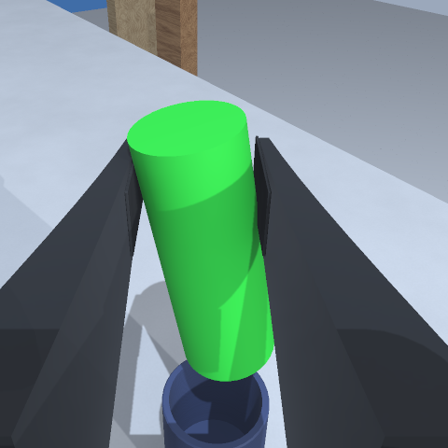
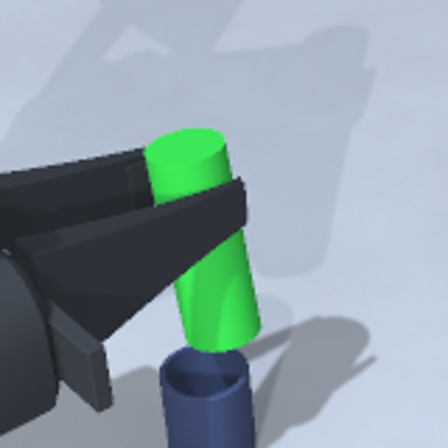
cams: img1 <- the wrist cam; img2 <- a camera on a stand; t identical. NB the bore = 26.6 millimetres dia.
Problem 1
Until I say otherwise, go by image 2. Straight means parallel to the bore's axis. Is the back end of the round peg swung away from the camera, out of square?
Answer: Yes

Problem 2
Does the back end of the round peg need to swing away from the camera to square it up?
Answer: No
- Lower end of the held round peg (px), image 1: [228, 340]
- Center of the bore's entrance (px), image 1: [215, 396]
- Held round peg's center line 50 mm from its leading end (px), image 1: [199, 195]
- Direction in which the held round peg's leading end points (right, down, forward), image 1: [0.16, 0.85, 0.49]
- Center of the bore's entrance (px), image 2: [203, 370]
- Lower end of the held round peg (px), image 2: [223, 331]
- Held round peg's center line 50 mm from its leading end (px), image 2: [195, 197]
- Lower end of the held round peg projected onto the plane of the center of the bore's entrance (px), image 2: [227, 366]
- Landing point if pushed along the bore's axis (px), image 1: [227, 375]
